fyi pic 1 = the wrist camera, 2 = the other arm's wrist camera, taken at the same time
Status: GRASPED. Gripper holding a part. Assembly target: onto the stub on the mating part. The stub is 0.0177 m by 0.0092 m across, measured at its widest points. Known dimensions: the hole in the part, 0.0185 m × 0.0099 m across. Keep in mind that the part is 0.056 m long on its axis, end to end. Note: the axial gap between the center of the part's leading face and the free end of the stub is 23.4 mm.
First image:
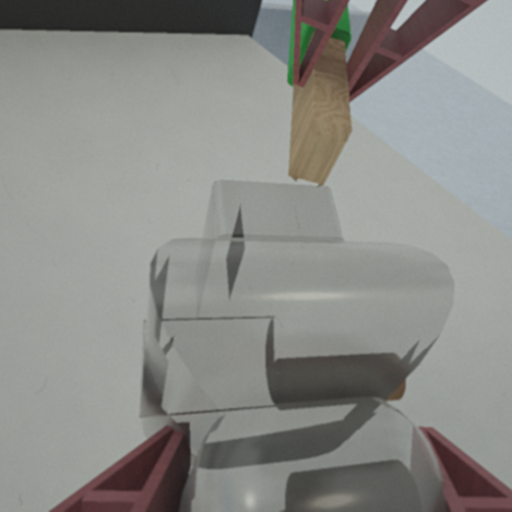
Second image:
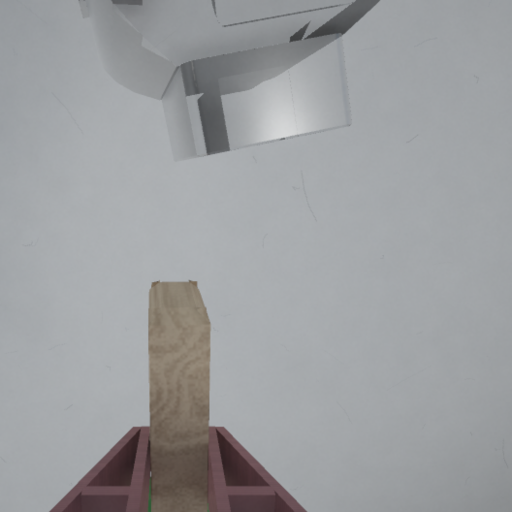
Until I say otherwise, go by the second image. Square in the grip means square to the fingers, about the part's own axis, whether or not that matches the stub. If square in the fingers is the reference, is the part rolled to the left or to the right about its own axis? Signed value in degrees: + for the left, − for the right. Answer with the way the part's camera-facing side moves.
+15

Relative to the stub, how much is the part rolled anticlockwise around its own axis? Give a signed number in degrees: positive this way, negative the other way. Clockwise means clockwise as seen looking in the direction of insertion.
+4

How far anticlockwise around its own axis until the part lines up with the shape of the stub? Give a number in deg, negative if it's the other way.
-4

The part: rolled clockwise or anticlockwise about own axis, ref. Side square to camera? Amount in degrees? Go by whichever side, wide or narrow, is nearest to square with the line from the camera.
Anticlockwise, 16°

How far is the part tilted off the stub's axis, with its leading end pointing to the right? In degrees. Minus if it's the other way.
+11

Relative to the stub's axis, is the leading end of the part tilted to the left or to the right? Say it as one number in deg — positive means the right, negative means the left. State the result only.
+11

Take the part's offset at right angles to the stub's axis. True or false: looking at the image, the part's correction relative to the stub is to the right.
False

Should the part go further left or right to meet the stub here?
left

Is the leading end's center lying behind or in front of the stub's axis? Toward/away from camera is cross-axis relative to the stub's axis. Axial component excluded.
Behind

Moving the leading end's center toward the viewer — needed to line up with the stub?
Yes
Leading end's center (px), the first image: (258, 233)
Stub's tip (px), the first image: (318, 159)
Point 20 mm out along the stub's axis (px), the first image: (319, 226)
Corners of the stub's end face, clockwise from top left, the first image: (314, 126), (349, 137), (322, 189), (290, 180)
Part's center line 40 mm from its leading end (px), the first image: (288, 460)
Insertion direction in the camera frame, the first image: [0.01, -0.72, 0.69]
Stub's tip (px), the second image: (176, 293)
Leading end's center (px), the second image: (247, 147)
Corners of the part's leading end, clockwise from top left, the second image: (173, 162), (278, 140), (357, 124), (199, 157)
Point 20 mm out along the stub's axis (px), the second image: (176, 169)
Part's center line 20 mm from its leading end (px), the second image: (225, 13)
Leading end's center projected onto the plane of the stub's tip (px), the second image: (242, 287)
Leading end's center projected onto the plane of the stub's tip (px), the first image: (266, 154)
